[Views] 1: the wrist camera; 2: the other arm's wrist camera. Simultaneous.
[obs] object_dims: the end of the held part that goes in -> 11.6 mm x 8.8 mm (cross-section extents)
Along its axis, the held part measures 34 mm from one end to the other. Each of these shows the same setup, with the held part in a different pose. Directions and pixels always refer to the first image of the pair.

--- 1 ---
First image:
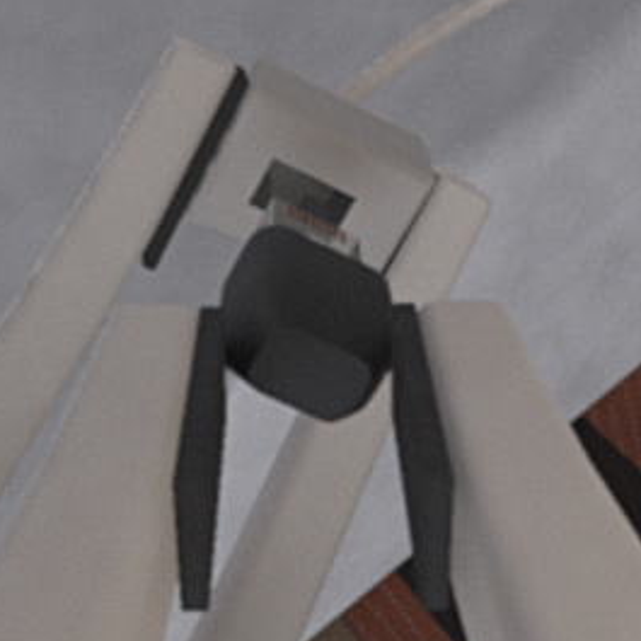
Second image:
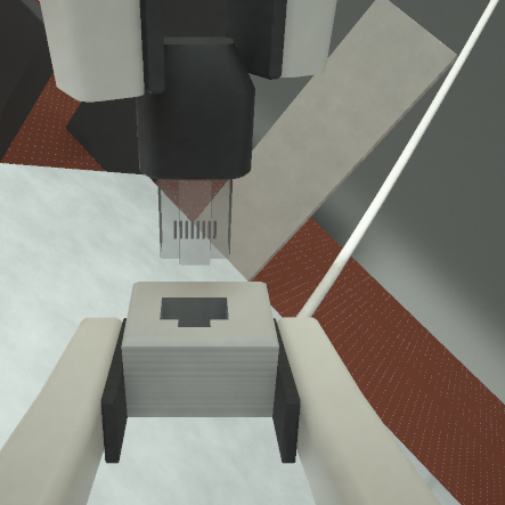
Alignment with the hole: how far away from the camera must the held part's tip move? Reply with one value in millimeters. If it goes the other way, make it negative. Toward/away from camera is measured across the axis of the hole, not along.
-0.2

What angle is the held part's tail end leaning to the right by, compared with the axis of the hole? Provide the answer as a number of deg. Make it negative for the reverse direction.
0

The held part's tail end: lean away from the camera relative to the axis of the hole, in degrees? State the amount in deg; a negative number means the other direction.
0

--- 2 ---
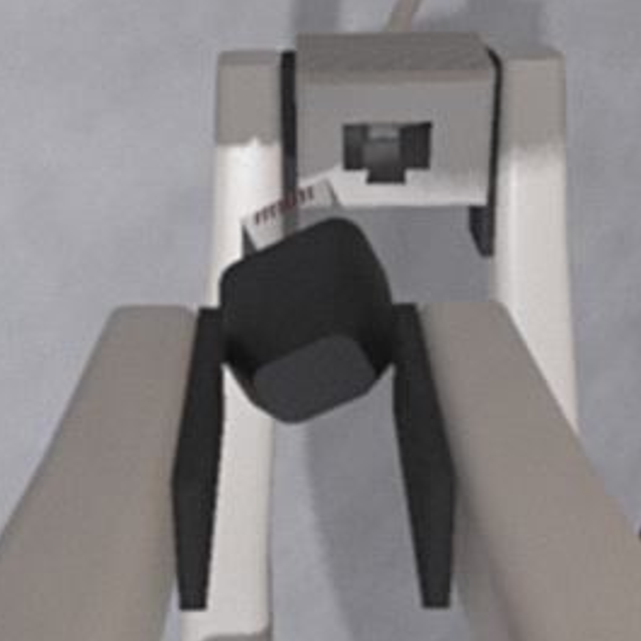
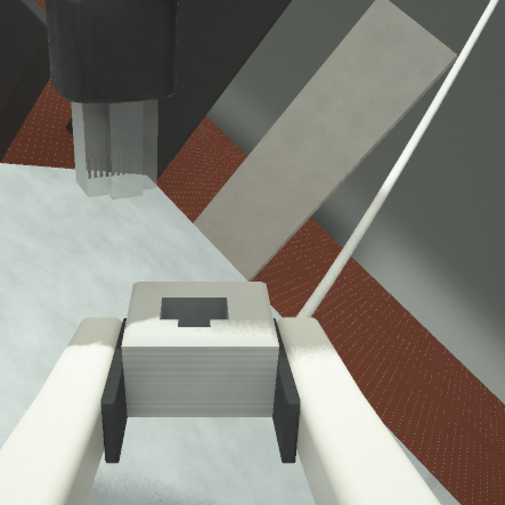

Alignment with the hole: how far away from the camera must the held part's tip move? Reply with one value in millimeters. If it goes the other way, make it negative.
2.4

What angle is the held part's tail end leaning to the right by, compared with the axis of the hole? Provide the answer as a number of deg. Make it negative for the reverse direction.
3

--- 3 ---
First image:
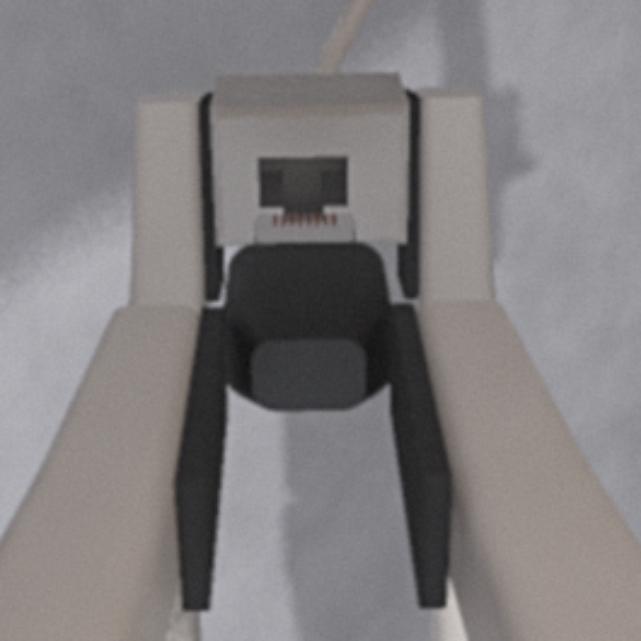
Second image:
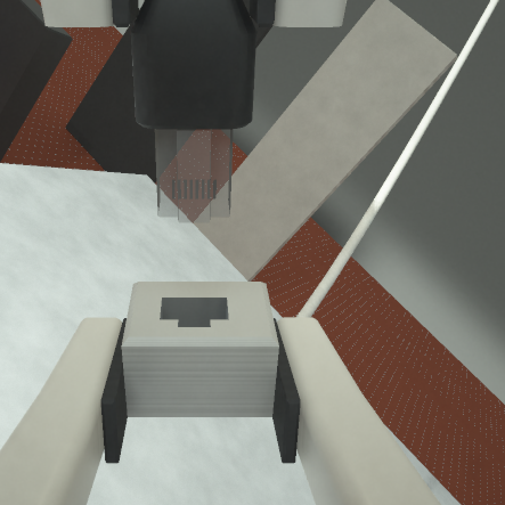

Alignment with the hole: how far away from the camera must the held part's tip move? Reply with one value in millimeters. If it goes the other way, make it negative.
0.0

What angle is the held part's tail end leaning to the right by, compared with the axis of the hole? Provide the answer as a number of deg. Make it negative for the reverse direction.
0

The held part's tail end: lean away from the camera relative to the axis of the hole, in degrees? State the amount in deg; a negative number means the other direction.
0
